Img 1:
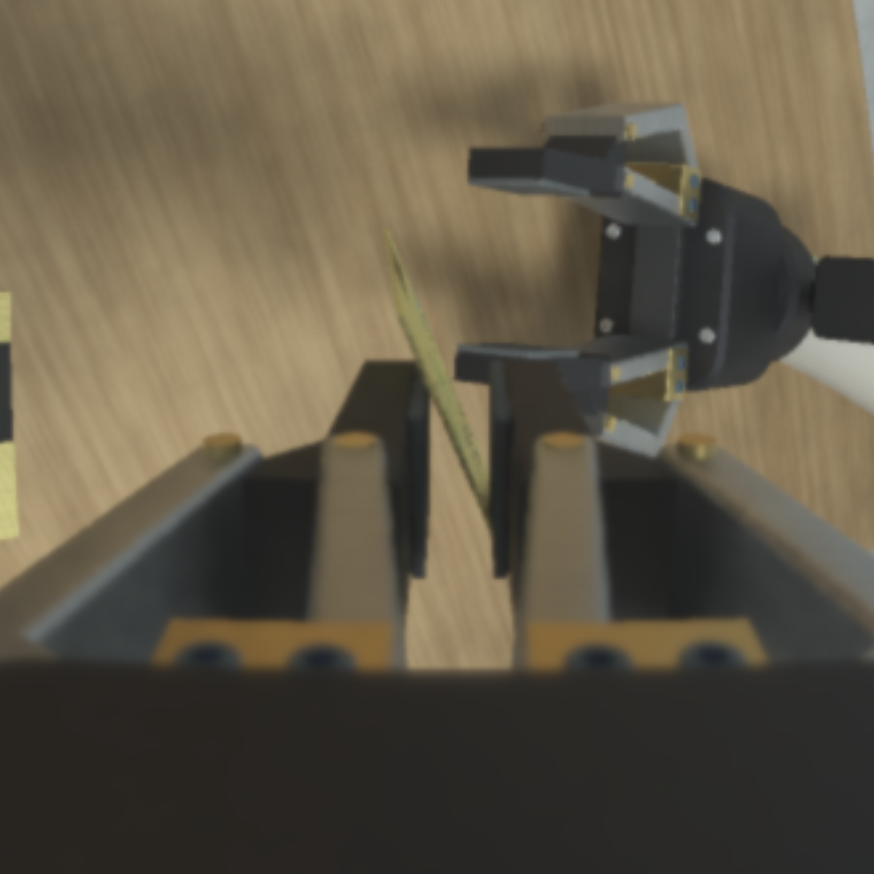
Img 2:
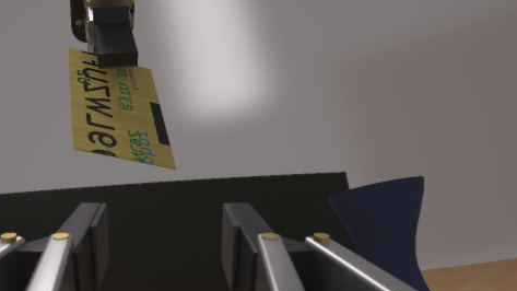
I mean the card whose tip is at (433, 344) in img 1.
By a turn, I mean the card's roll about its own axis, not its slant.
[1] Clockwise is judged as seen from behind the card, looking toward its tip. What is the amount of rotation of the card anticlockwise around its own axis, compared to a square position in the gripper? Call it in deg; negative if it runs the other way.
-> 21.8

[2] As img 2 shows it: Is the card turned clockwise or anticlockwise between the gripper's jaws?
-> Clockwise

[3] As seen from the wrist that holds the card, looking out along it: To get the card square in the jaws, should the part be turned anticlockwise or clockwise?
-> Clockwise

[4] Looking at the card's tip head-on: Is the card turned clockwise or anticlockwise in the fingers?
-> Clockwise
